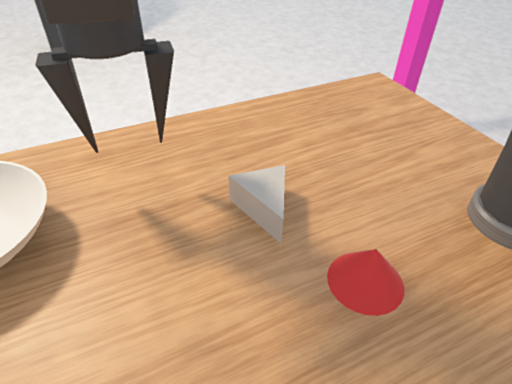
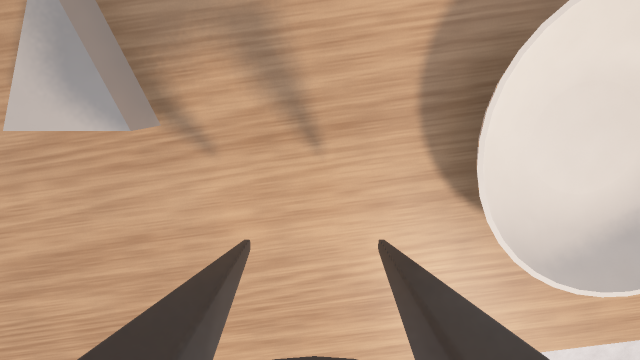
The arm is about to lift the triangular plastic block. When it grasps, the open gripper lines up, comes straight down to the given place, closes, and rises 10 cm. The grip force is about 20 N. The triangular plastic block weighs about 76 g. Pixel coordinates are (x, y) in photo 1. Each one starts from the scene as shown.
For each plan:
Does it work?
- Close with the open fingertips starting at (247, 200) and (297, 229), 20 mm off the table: No
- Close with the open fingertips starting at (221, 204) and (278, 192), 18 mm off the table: No
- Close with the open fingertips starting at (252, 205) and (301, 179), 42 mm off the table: No
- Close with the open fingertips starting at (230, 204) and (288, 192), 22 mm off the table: Yes
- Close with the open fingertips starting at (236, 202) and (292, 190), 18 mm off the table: Yes
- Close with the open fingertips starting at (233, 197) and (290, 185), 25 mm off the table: Yes
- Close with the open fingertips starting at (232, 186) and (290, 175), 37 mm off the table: No
